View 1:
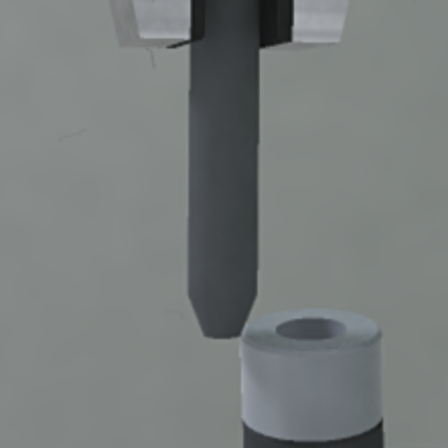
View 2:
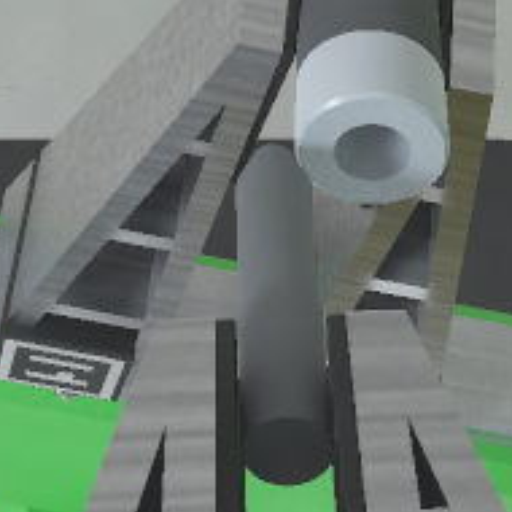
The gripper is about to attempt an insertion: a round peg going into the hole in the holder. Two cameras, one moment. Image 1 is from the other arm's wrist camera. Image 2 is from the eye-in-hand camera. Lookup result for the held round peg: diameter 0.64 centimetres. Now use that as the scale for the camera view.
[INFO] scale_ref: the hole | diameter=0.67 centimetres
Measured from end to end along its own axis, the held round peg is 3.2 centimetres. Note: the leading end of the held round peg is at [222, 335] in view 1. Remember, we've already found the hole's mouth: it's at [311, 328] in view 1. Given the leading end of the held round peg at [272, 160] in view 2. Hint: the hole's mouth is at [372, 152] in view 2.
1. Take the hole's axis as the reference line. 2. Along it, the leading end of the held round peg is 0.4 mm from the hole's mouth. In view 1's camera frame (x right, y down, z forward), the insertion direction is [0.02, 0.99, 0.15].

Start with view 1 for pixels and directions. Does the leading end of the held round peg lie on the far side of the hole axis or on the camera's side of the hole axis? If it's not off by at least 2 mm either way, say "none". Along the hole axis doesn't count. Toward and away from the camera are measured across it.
Camera's side

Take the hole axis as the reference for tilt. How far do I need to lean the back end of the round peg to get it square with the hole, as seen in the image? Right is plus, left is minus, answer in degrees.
-2°

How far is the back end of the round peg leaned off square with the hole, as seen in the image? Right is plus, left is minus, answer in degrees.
2°

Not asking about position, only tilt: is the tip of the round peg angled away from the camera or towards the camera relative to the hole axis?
Towards

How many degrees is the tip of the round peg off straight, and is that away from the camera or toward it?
8°, toward the camera
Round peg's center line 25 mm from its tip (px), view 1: [224, 61]
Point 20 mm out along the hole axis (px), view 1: [307, 117]
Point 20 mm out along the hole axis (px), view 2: [377, 342]
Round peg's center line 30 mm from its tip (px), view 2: [286, 425]
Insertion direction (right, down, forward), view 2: [0.06, -0.55, 0.83]
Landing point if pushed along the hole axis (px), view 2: [272, 156]
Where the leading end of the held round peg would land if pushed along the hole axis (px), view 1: [222, 339]
